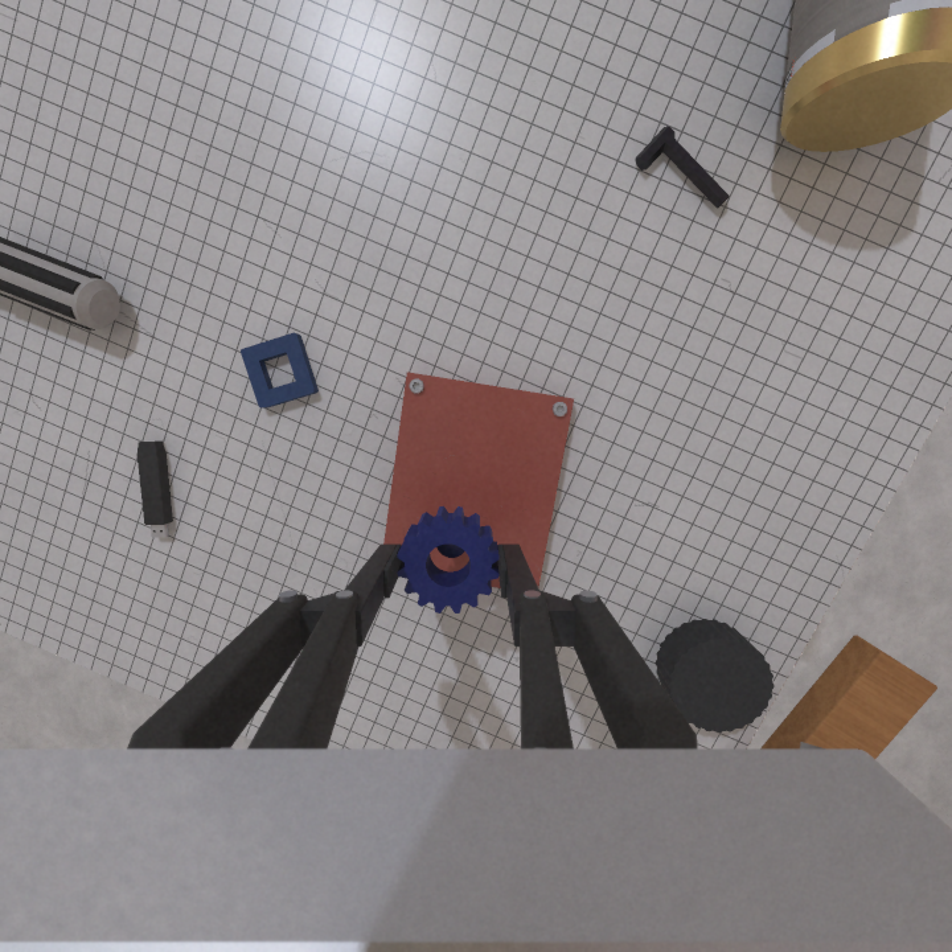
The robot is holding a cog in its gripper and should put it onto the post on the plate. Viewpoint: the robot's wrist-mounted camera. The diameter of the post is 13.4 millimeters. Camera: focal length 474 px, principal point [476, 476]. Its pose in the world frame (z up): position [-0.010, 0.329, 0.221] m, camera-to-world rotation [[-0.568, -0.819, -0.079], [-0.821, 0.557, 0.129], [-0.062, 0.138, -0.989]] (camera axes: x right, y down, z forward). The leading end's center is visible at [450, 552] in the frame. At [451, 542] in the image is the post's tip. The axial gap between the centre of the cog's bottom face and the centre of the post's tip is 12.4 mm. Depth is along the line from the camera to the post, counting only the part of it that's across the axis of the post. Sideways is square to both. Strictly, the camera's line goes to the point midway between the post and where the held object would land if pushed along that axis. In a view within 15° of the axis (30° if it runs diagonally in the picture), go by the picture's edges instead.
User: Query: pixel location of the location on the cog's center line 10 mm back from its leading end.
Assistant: [449, 560]
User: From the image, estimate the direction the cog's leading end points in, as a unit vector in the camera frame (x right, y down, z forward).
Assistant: [0.00, -0.16, 0.99]
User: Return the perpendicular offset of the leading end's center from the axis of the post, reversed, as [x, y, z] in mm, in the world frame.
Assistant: [0.8, 0.7, 0.0]
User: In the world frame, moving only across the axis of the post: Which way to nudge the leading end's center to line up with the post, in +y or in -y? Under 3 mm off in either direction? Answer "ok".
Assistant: ok
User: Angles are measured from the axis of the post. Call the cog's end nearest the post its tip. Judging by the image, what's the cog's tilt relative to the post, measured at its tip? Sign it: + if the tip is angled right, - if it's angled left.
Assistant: -4°
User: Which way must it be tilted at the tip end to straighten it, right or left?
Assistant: right
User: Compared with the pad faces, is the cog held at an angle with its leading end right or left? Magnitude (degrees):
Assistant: 0°
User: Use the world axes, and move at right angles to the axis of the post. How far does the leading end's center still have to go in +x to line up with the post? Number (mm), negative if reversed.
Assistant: 1
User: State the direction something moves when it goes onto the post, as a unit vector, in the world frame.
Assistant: [0.00, 0.00, -1.00]
